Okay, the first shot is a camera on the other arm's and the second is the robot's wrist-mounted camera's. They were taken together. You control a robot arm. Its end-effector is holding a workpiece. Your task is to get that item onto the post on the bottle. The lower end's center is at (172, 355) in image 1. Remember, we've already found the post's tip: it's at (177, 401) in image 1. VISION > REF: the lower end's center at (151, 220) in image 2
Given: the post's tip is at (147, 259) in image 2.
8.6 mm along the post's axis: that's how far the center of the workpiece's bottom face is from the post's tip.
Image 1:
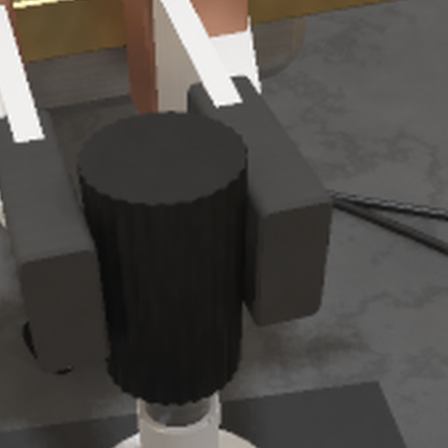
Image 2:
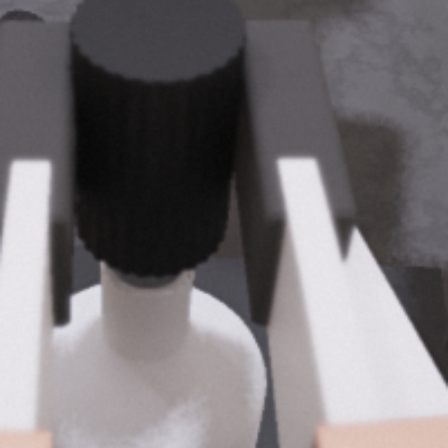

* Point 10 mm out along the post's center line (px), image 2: (149, 207)
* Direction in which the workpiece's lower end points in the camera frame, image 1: [0.05, 0.64, 0.76]
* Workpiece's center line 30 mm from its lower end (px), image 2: (158, 29)
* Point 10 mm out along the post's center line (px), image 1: (175, 352)
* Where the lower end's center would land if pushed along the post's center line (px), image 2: (149, 264)
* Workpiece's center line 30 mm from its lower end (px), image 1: (162, 160)
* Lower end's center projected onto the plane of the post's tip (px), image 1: (175, 397)
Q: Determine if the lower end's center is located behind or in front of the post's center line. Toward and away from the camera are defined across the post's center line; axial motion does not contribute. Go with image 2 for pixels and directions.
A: In front
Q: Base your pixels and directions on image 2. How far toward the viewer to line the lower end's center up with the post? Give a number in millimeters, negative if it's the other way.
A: -1
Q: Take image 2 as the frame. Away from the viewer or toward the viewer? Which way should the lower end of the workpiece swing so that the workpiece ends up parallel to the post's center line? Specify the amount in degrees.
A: 0°
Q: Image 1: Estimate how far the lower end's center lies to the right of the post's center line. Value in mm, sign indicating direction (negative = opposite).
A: 0
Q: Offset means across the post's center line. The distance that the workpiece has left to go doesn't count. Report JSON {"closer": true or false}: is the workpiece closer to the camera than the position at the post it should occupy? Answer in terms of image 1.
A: {"closer": false}
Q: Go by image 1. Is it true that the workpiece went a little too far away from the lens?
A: Yes
